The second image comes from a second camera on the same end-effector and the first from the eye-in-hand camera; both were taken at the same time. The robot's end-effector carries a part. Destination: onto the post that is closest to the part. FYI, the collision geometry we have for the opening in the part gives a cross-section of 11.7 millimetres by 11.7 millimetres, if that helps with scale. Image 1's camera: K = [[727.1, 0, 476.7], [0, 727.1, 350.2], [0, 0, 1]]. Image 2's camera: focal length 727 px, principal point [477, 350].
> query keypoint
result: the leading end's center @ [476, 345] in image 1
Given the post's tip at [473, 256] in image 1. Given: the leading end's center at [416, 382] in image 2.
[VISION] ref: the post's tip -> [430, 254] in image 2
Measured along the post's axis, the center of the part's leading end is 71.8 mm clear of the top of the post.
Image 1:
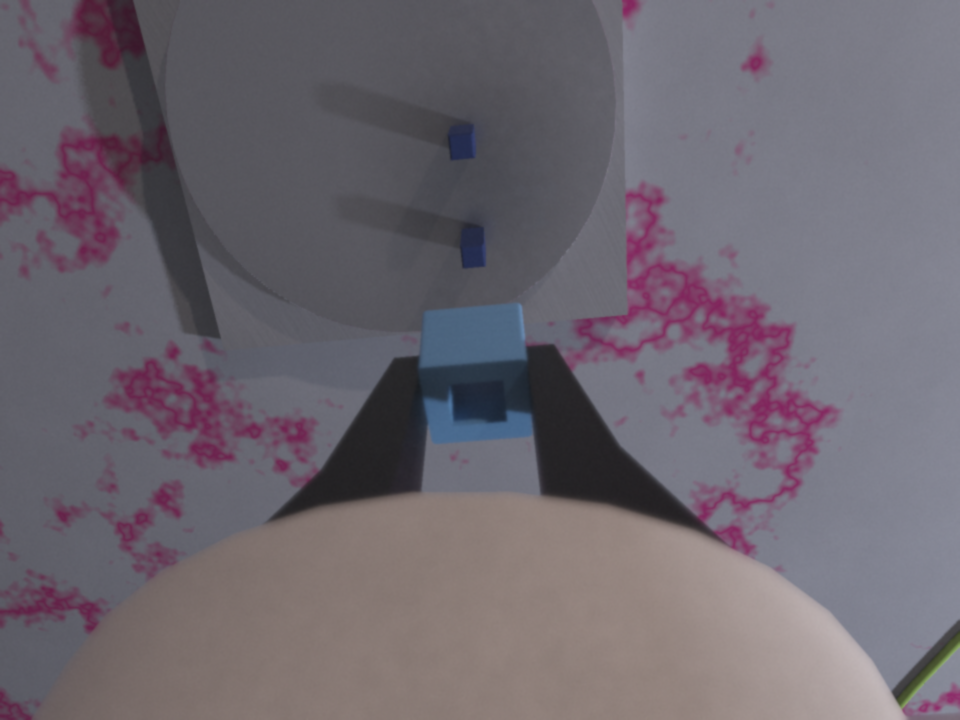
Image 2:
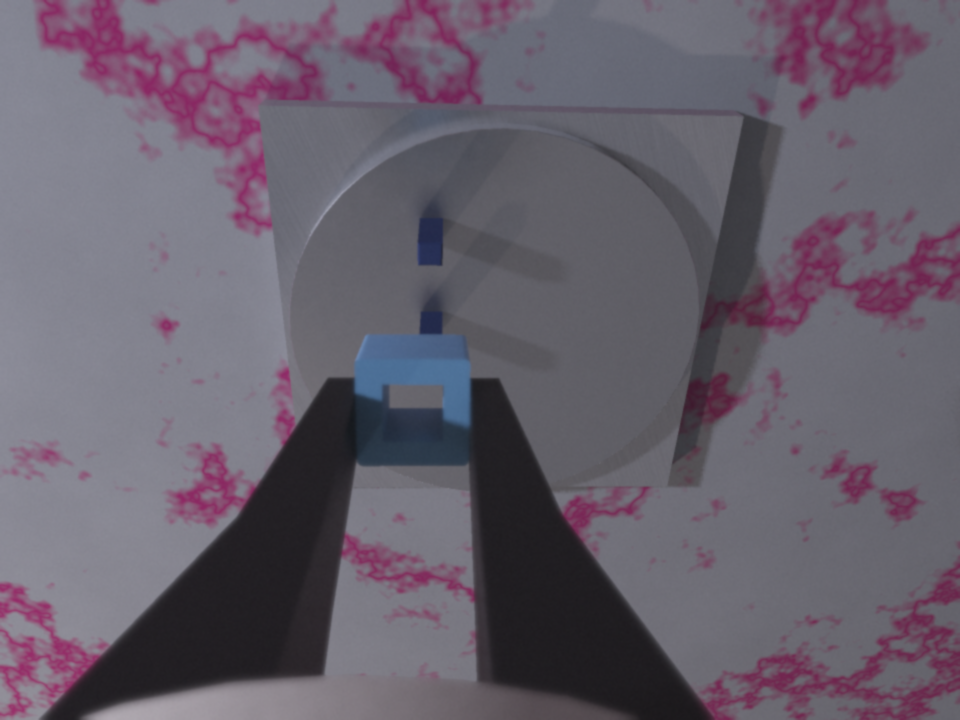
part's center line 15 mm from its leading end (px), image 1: [477, 388]
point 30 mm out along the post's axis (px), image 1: [471, 287]
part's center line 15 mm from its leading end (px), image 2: [413, 405]
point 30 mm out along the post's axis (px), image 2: [428, 298]
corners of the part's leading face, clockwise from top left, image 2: [364, 333], [466, 334], [465, 429], [366, 429]
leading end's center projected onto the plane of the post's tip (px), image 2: [424, 255]
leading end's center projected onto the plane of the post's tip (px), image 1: [478, 256]

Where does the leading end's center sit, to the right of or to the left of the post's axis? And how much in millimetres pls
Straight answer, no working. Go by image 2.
left, 1.7 mm

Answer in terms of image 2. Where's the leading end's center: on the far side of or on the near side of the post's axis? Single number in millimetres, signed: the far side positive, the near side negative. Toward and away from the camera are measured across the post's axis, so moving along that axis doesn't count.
0.2

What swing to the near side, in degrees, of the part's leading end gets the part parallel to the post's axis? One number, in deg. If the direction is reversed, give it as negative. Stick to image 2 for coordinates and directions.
15

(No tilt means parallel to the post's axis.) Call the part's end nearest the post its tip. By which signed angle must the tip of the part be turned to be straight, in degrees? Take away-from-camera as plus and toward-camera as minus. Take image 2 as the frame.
-15°

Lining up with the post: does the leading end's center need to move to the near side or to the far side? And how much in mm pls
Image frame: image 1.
far side, 0.3 mm
